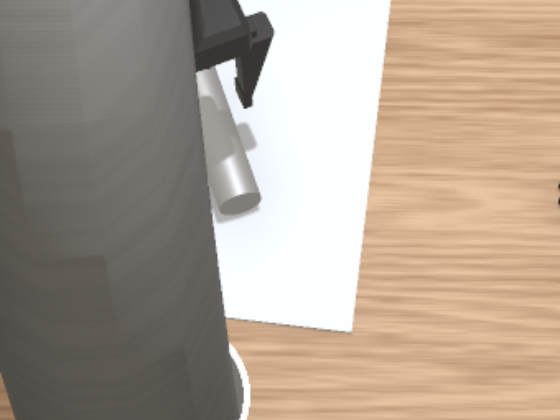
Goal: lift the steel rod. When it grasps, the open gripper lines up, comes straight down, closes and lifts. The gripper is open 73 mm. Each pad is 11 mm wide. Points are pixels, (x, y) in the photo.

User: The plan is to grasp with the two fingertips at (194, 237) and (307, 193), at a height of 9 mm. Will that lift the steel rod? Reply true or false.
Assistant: false
